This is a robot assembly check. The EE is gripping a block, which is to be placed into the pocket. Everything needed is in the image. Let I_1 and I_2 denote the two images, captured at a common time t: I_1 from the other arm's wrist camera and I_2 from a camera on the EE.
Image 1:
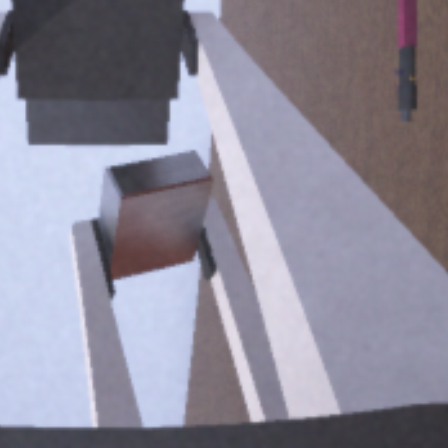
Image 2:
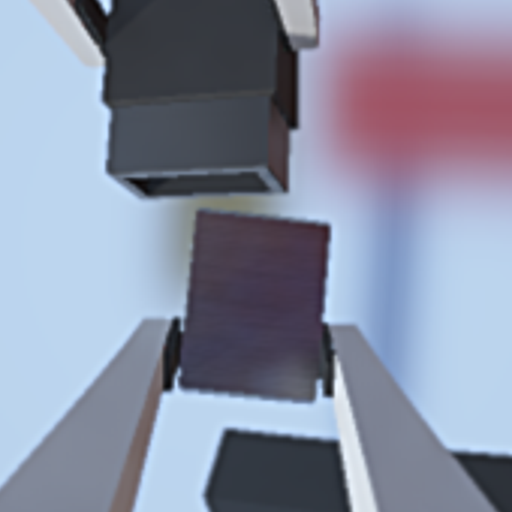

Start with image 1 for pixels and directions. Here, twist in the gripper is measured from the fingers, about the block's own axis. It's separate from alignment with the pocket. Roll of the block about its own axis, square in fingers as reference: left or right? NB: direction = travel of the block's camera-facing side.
right
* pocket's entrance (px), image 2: (199, 184)
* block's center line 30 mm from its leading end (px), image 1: (145, 252)
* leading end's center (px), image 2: (261, 219)
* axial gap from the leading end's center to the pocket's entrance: 9.3 mm
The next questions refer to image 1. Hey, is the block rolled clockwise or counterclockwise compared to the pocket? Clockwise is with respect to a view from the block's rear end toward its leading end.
clockwise
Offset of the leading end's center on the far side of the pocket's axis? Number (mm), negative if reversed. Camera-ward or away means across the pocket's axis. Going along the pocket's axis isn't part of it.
-6.9
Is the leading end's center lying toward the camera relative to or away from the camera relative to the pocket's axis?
toward
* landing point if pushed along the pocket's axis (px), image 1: (161, 141)
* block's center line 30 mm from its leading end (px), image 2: (245, 385)
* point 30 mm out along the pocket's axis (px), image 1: (97, 211)
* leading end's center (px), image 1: (159, 171)
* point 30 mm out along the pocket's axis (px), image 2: (192, 338)
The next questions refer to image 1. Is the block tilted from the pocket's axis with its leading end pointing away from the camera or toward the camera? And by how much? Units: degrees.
toward, 2 deg
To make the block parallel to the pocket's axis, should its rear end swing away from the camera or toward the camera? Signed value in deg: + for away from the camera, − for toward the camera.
-2
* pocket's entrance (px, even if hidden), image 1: (97, 121)
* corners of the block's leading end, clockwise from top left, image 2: (200, 207), (327, 221), (318, 230), (199, 217)
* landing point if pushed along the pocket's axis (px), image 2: (263, 169)
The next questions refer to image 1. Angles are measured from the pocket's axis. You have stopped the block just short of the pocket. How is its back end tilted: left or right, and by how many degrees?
Left, 5°
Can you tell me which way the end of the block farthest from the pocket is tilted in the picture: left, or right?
Left
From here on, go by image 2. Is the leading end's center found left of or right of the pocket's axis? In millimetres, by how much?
right, 12.0 mm
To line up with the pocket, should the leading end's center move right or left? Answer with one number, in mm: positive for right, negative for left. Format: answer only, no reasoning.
-12.0
